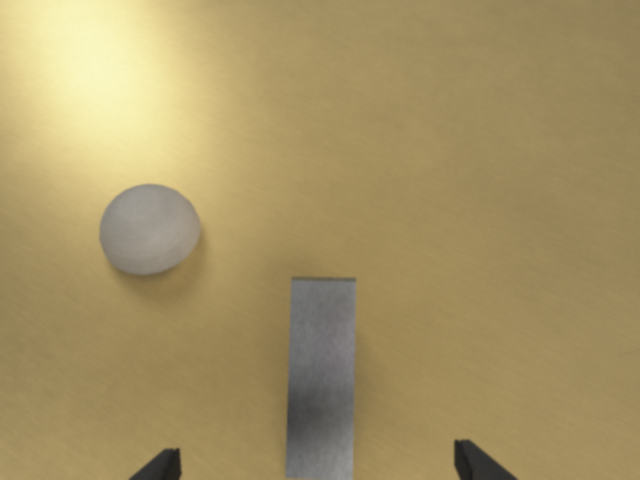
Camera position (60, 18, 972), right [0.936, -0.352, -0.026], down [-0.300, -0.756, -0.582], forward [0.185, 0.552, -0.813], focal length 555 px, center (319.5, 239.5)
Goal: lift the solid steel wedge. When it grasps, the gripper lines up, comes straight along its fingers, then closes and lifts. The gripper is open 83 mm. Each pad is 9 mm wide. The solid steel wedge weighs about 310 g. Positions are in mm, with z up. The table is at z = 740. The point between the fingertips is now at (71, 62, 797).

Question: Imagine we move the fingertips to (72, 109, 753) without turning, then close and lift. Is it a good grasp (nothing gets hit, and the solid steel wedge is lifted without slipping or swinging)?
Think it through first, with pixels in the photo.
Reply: Open fingertips: (182, 375) and (382, 369)
Their height above the table: 13 mm
Way in: clear.
The fingers overlap it by 12 mm from their tips.
Width at the pads: 27 mm
Once gripped, the pads press on it about 5° from head-on.
Weight: about 310 g
Center of mass: (322, 360)
The pads can hold that.
Answer: Yes
